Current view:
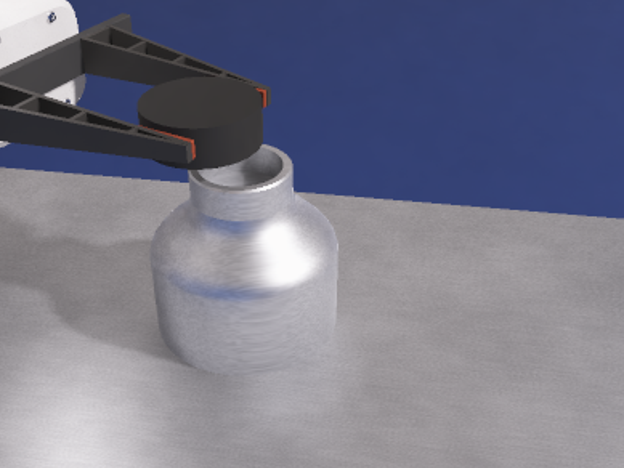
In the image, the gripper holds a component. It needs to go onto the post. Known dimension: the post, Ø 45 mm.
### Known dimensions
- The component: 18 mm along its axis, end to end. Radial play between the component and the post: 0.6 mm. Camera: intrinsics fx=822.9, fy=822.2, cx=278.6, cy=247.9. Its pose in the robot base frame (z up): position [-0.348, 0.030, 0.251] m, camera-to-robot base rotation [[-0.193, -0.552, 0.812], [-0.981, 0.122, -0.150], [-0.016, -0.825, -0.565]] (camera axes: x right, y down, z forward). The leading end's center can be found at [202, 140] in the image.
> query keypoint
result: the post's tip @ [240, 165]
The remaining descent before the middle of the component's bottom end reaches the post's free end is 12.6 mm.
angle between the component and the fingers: 90 degrees

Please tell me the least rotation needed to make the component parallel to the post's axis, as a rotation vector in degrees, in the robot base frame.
[0, 0, 0]
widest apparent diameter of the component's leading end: 121 px
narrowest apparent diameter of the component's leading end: 55 px

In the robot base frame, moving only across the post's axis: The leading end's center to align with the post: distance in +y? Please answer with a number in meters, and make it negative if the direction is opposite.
-0.0151
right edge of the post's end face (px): [290, 162]

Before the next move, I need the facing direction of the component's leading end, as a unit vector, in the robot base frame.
[0.00, 0.00, -1.00]
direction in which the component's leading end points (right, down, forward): [0.02, 0.83, 0.56]
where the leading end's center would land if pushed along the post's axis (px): [204, 167]

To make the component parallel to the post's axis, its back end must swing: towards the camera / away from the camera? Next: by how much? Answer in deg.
0 degrees
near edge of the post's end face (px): [242, 190]
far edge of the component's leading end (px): [202, 114]

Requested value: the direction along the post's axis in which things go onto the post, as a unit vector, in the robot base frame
[0.00, 0.00, -1.00]
